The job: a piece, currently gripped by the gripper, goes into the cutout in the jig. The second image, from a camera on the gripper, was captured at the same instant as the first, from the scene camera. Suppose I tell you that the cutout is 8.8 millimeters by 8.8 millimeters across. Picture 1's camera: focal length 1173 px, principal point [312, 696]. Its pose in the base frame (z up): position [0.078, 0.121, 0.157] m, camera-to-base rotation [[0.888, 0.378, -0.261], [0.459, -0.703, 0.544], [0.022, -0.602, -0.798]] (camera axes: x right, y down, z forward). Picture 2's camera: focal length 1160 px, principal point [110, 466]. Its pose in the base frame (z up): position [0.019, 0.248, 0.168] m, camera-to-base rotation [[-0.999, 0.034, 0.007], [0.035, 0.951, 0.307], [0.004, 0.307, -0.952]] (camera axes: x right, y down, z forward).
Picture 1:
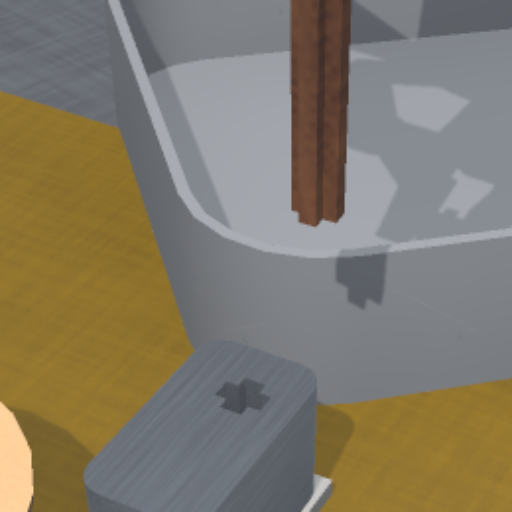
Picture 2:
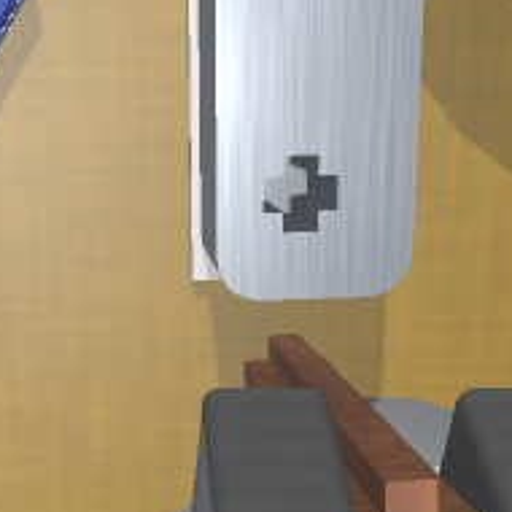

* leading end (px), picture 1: [318, 212]
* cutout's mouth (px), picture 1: [243, 396]
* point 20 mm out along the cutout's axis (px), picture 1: [239, 292]
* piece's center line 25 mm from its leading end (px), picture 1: [320, 47]
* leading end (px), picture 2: [283, 373]
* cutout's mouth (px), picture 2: [300, 194]
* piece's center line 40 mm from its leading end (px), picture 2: [371, 492]
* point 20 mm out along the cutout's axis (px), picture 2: [332, 210]
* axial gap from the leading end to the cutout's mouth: 27.6 mm
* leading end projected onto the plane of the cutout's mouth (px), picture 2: [250, 320]
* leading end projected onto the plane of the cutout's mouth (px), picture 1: [313, 358]
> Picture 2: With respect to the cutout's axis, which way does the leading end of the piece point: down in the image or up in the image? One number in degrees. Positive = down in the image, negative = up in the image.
2
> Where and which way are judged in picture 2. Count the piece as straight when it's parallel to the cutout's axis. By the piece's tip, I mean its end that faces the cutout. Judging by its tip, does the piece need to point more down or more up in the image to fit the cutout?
up
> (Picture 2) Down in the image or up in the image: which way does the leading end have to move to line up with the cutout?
up
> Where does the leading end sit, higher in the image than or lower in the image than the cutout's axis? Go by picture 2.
lower
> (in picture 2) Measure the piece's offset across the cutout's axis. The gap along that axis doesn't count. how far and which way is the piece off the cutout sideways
5.4 mm left
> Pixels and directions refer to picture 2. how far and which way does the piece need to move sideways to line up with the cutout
5.4 mm right
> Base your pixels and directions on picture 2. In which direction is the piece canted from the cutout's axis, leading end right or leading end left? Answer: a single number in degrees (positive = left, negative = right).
0
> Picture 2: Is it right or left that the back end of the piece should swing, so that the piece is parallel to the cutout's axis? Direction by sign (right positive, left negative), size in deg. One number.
0
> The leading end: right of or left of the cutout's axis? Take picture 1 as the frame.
right
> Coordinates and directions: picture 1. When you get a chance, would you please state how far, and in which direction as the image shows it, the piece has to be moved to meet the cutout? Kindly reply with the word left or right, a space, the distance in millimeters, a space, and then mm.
left 12.2 mm
